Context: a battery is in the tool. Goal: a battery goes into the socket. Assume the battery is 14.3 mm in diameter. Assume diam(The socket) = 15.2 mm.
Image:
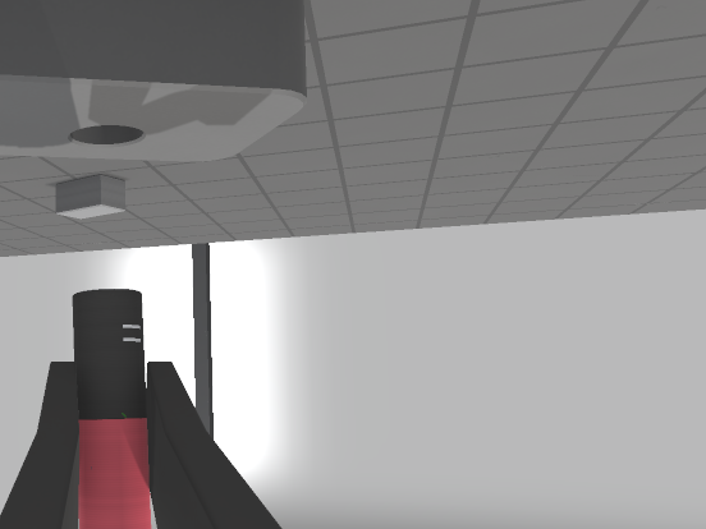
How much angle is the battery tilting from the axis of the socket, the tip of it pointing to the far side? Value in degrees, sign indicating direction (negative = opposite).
3
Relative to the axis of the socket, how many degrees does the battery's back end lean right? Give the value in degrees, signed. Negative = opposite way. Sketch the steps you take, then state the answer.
Tip at (106, 293)
30 mm back along its center line: (112, 440)
If it were straight, that would be at (109, 440)
The difference has a component of 3.1 px right
At about 4.96 px/mm, that's 3.1 / 4.96 = 0.6 mm
Its back end leans asin(0.6 / 30) = 1° that way, so its tip points left
Answer: 1
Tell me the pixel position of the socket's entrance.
(106, 136)
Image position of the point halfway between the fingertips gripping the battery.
(110, 411)
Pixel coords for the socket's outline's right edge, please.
(143, 135)
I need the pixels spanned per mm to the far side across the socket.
1.4
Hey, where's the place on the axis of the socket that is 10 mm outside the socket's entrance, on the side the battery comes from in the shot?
(107, 184)
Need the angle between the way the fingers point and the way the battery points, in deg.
63
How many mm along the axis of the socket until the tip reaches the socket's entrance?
32.9 mm
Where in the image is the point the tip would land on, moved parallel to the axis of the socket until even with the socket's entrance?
(104, 135)
